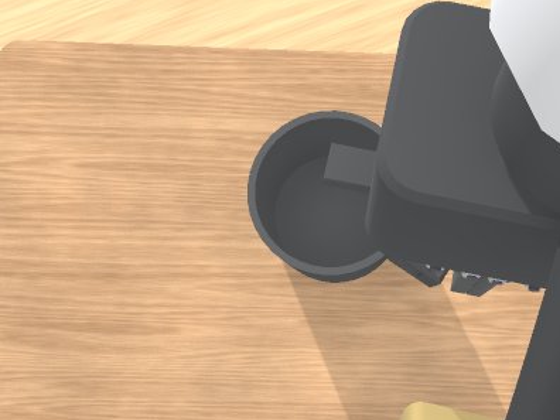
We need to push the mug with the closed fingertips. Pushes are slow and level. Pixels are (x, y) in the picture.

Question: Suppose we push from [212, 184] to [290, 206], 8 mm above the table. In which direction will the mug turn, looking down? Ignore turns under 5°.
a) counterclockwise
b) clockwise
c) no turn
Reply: c
